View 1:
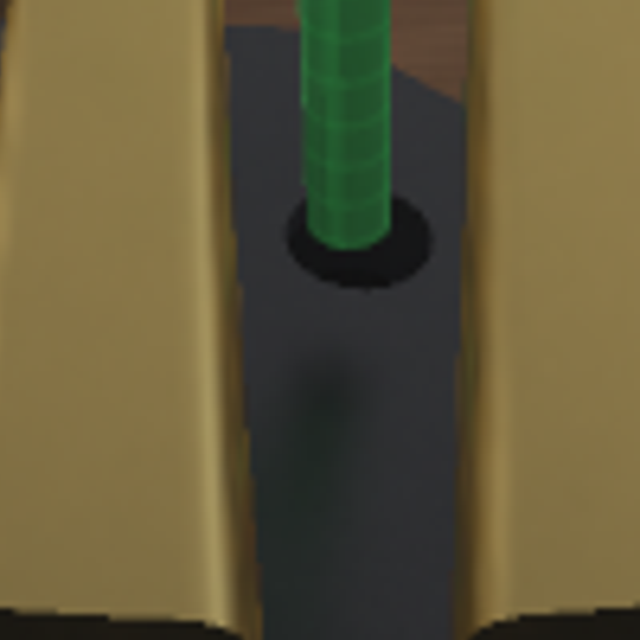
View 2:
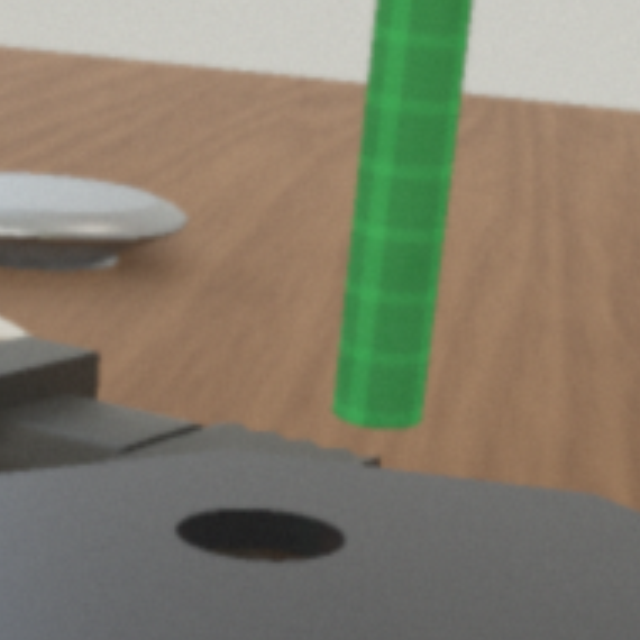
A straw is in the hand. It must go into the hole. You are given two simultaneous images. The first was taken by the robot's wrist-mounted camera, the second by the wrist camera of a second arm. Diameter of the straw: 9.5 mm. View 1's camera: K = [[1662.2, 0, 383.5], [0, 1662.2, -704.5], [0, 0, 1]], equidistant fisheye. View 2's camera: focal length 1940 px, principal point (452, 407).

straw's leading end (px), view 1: (348, 219)
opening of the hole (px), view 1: (359, 236)
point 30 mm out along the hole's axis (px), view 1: (380, 64)
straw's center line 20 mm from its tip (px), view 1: (346, 99)
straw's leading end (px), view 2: (377, 413)
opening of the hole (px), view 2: (261, 533)
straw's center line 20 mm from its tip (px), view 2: (398, 228)
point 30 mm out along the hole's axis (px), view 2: (282, 262)
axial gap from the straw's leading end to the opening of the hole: 15.9 mm
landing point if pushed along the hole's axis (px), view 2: (364, 557)
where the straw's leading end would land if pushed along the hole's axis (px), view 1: (338, 305)
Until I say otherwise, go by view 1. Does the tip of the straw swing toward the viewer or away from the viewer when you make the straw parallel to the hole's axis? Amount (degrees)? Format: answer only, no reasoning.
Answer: 3 degrees toward
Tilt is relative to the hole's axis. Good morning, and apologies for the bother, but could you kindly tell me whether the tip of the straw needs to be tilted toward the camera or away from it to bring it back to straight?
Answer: Toward
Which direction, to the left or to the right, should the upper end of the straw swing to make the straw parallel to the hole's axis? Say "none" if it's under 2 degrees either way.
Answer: right
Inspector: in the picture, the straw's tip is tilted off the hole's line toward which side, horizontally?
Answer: Right
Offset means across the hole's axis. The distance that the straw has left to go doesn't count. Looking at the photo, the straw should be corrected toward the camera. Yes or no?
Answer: No
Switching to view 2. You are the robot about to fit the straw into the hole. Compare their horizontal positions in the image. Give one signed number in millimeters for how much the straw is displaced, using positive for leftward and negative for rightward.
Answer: -11.2 mm
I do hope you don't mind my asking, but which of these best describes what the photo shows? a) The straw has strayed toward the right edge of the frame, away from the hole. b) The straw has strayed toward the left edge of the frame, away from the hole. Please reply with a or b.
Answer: a
